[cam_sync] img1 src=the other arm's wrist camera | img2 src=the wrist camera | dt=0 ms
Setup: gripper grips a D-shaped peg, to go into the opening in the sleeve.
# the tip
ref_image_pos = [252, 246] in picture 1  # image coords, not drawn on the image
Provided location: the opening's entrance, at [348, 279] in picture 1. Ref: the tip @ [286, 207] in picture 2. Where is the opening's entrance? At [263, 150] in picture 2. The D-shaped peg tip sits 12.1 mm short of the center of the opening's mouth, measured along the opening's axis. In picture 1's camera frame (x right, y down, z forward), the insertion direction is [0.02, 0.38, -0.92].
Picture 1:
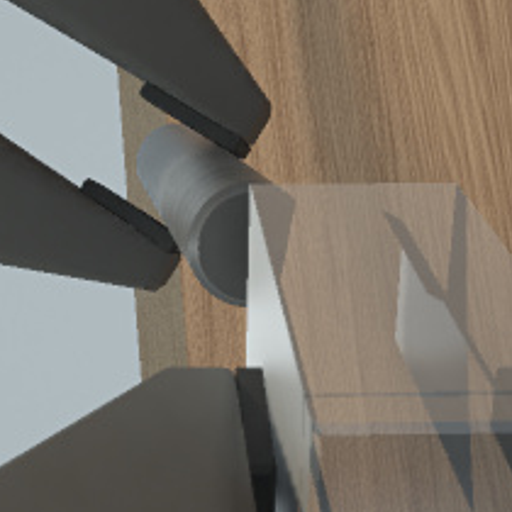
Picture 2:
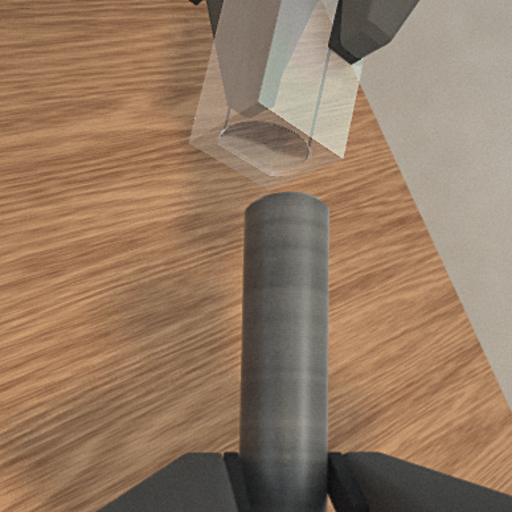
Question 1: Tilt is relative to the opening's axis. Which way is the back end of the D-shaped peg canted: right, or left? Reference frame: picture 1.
It's canted left.
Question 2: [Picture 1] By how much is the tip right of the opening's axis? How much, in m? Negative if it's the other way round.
-0.0080
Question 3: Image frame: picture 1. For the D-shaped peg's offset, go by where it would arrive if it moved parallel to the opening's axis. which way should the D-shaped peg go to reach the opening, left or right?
right
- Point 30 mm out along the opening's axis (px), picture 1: [309, 182]
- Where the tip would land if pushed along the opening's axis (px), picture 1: [262, 291]
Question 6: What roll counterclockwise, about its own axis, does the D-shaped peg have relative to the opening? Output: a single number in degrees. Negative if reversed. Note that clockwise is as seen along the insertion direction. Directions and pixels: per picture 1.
11
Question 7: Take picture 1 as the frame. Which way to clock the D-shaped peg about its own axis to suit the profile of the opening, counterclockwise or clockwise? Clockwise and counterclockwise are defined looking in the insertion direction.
Clockwise
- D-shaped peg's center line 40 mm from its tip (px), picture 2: [282, 460]
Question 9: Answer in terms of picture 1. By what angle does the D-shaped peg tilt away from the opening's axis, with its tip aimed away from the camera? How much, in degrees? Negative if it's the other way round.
-8
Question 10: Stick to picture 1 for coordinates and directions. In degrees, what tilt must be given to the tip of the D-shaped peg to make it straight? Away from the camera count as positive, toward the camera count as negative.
+8°
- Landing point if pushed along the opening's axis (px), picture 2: [301, 138]
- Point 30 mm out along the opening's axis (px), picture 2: [225, 317]
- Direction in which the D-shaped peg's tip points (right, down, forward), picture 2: [0.03, -0.99, 0.12]
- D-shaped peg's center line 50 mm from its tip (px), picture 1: [196, 185]
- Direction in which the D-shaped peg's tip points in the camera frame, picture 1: [0.10, 0.21, -0.97]
